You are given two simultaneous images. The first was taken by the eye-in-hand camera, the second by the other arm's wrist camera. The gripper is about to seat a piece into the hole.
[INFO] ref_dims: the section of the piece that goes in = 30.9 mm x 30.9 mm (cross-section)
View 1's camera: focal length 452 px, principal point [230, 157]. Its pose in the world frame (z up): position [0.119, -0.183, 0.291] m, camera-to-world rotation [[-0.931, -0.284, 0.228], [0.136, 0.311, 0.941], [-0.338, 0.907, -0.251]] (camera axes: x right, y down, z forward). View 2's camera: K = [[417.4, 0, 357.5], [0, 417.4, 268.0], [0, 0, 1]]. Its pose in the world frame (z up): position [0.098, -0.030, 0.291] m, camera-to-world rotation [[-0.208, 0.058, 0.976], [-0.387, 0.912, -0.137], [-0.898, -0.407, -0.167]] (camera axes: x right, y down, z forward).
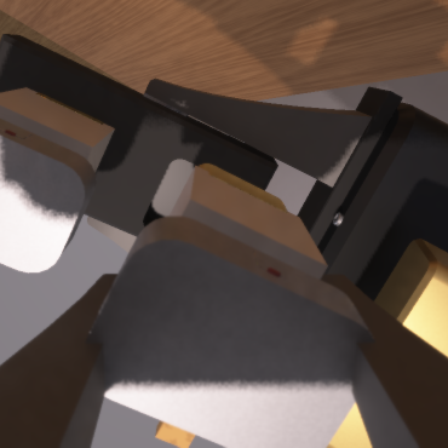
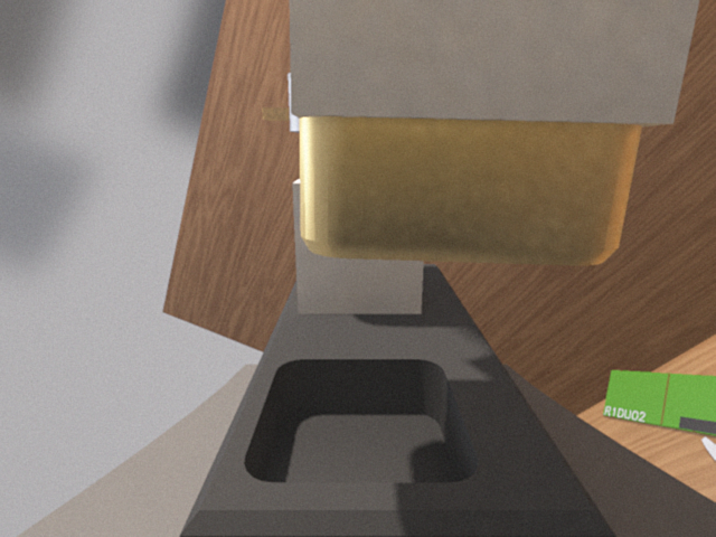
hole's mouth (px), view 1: [194, 208]
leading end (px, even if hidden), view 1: [222, 222]
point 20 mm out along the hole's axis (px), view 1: [192, 229]
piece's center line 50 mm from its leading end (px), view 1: [228, 307]
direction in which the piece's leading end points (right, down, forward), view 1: [-0.04, -0.20, 0.98]
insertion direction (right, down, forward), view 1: [-0.05, -0.23, 0.97]
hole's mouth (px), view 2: [360, 407]
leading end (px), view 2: [436, 233]
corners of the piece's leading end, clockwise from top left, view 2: [330, 214], [514, 219], [623, 267], [302, 257]
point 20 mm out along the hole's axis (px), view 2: [360, 288]
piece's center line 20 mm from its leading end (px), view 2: [449, 58]
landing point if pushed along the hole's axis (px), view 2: [425, 431]
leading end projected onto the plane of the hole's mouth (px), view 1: [219, 193]

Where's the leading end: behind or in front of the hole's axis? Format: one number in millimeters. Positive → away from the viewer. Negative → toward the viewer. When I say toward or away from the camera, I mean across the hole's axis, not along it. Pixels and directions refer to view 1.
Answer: -6.0

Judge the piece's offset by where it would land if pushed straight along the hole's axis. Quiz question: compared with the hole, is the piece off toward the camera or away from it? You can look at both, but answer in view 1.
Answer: Toward it

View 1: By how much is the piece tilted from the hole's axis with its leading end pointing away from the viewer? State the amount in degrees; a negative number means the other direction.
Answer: 1.8

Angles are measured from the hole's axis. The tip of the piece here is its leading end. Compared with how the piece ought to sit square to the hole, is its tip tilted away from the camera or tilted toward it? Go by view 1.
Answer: Away from the camera

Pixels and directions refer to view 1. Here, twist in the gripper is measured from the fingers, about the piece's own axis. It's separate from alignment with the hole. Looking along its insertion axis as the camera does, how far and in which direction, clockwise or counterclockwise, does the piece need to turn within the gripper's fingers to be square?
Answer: It needs to turn 26.2° counterclockwise in the fingers.

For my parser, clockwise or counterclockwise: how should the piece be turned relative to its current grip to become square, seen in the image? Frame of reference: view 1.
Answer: counterclockwise

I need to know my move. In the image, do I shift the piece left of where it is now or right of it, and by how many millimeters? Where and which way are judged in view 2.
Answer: Left of it, 10.0 mm
